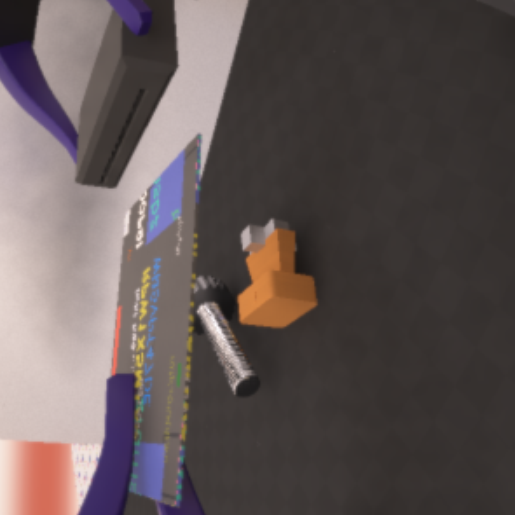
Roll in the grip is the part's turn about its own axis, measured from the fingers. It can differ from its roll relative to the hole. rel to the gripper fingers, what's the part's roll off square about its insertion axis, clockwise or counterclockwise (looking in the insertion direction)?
clockwise
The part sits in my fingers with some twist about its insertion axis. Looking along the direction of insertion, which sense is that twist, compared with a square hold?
Clockwise
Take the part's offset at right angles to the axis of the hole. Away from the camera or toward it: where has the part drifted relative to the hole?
Toward it
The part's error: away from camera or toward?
Toward the camera.
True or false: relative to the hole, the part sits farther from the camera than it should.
False
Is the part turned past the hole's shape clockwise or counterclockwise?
clockwise
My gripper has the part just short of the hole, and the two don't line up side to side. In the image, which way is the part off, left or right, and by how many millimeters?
Right, 11 mm
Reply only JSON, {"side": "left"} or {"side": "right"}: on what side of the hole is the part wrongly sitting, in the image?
{"side": "right"}
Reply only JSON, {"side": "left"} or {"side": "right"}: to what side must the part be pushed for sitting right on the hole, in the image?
{"side": "left"}
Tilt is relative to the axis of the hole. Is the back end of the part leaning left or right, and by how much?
Left, 4.5°
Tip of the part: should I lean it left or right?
Left.
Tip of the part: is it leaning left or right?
Right.
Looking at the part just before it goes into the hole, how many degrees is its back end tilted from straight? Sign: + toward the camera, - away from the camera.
-2.8°
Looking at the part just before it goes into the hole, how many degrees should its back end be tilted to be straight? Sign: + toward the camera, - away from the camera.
+2.8°
